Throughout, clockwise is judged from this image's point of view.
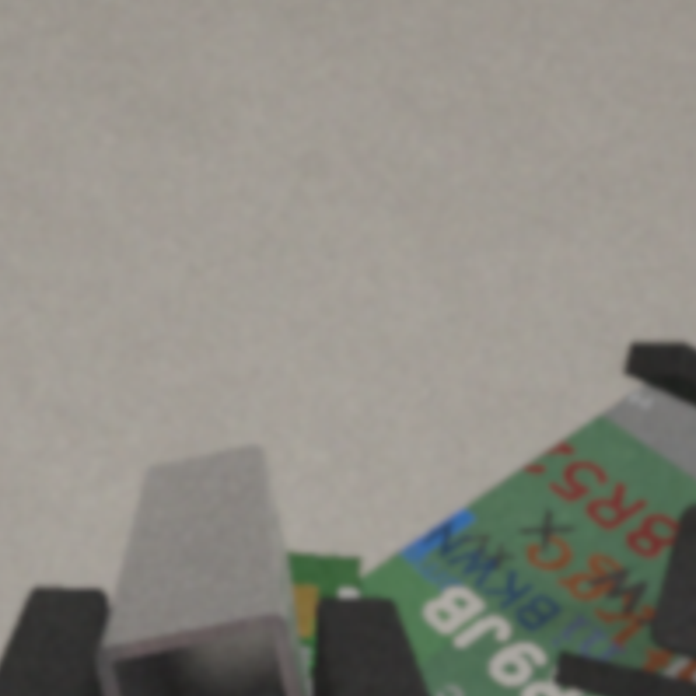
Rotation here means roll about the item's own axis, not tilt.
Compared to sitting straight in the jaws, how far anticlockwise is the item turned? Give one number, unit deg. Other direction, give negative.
14.0
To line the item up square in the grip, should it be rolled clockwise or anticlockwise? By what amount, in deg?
clockwise, 14.0°
